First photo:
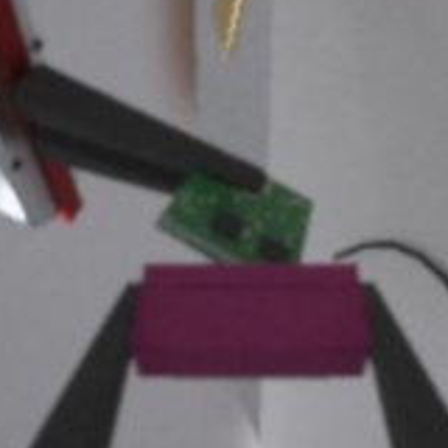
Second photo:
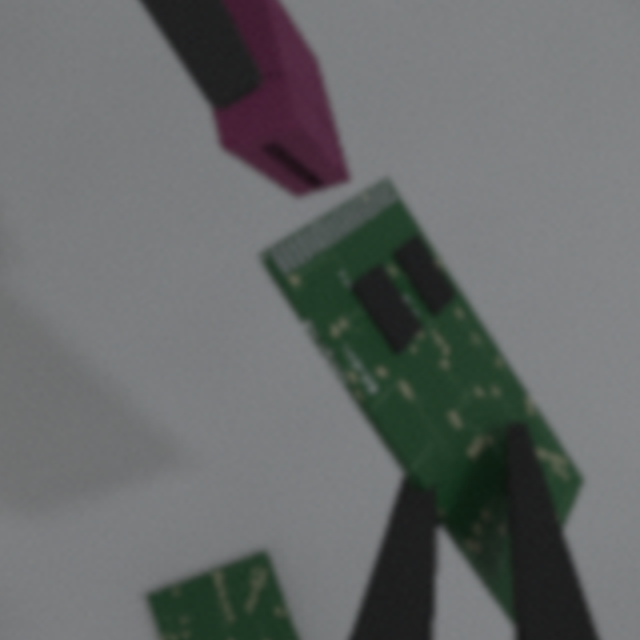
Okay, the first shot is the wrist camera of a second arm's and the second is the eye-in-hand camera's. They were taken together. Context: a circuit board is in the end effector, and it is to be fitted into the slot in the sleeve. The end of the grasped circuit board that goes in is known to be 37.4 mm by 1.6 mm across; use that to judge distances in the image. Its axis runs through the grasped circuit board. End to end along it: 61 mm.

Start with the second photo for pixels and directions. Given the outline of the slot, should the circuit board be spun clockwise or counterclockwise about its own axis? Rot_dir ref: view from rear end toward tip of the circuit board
clockwise
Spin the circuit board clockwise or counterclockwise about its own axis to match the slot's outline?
clockwise
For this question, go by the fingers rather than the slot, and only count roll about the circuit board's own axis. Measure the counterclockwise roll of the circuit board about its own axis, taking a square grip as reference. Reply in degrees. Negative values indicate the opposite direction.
+23
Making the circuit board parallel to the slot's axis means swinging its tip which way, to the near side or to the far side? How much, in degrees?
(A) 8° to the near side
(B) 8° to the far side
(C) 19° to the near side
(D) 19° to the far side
B
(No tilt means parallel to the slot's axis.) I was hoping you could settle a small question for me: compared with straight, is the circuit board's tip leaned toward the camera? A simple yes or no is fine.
Yes
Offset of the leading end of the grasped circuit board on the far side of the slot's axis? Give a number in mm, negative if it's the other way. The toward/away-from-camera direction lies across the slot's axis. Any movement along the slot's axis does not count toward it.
-7.1
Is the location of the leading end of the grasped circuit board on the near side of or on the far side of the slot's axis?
near side
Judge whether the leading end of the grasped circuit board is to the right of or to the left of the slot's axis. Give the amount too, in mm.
3.0 mm right
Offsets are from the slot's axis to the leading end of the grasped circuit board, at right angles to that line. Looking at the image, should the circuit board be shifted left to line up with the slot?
Yes
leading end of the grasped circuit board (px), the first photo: (223, 263)
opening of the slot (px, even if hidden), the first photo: (250, 279)
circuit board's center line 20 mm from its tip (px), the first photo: (239, 228)
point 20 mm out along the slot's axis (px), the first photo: (250, 219)
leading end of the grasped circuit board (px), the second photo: (329, 211)
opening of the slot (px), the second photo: (296, 168)
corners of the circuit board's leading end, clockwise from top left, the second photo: (256, 255), (264, 249), (387, 176), (380, 181)
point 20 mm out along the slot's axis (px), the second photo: (332, 296)
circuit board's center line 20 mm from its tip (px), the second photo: (406, 328)
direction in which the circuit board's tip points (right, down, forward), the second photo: [-0.54, -0.84, -0.07]
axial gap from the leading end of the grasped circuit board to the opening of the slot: 8.8 mm
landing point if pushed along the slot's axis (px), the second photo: (313, 153)
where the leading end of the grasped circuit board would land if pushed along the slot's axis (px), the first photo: (221, 290)
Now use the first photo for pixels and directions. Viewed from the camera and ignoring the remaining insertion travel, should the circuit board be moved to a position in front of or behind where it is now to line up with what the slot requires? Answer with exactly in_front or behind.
in_front
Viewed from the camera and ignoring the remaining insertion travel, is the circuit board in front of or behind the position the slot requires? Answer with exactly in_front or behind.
behind
